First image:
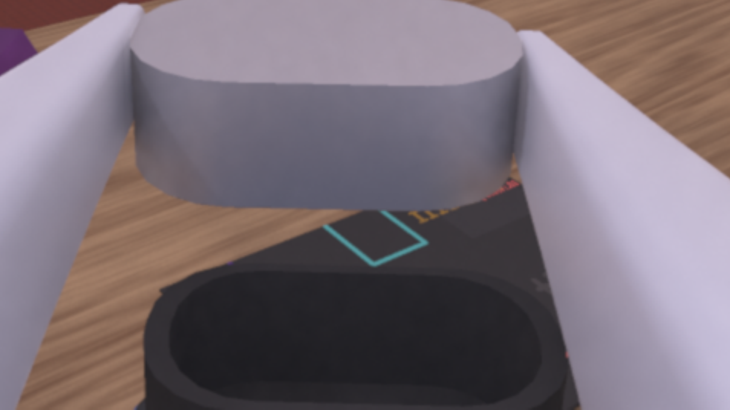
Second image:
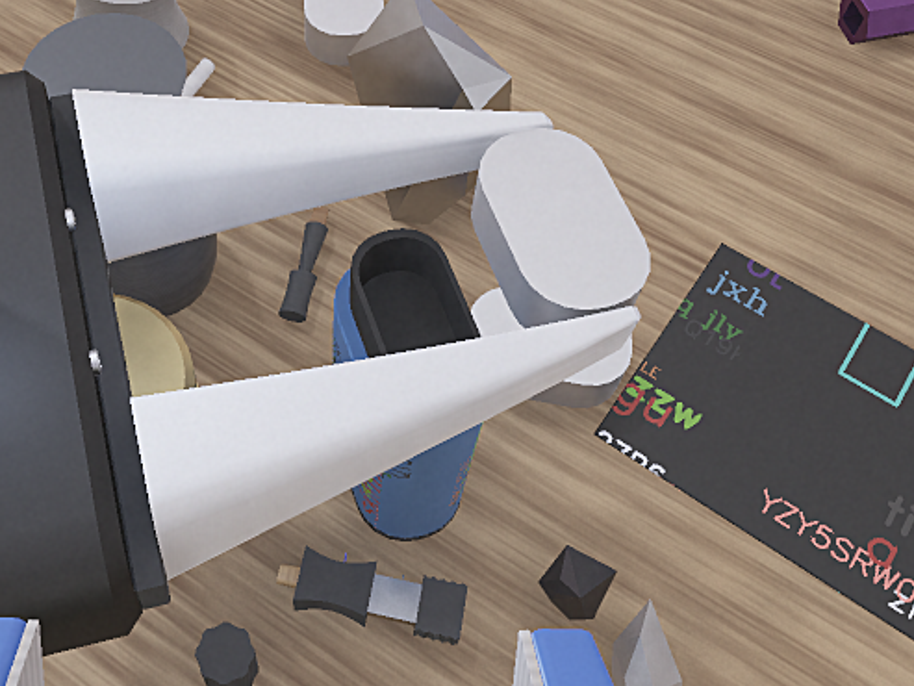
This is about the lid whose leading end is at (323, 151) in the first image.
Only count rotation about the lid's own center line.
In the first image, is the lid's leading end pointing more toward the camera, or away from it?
Away
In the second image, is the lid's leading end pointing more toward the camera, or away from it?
Away
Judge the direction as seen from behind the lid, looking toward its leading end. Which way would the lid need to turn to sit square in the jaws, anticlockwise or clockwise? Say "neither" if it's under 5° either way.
neither
